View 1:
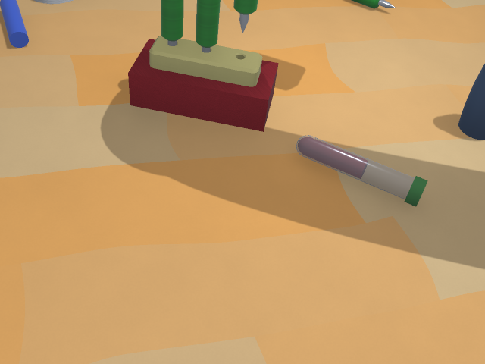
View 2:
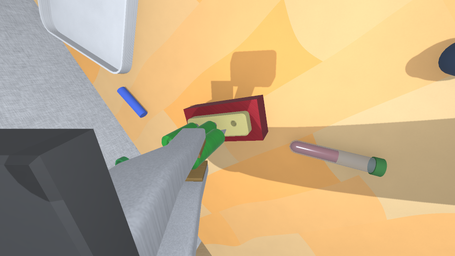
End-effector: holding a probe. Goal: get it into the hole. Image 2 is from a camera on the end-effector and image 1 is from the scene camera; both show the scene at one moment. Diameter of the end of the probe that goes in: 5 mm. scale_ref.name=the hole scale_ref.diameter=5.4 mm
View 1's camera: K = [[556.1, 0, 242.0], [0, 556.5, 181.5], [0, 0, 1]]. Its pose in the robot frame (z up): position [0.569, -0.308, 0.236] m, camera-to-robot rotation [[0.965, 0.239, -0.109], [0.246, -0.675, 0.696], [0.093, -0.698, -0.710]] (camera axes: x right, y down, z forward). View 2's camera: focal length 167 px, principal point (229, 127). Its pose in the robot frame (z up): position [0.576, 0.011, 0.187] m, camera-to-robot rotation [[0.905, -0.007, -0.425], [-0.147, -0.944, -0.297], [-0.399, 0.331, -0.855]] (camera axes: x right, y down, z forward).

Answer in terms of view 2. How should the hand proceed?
It's lined up and straight, so guide it straight in.
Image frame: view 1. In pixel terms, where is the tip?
(242, 32)
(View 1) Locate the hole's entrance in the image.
(240, 56)
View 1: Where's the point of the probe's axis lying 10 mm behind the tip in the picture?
(244, 16)
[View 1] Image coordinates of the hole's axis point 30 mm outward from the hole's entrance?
(245, 9)
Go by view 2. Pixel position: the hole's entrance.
(233, 123)
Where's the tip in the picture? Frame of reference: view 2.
(225, 129)
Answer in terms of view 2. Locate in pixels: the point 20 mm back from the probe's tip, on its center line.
(214, 139)
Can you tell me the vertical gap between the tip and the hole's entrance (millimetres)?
16 mm
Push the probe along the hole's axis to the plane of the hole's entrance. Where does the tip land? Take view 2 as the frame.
(233, 123)
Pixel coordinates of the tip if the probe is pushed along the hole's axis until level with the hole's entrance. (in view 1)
(240, 56)
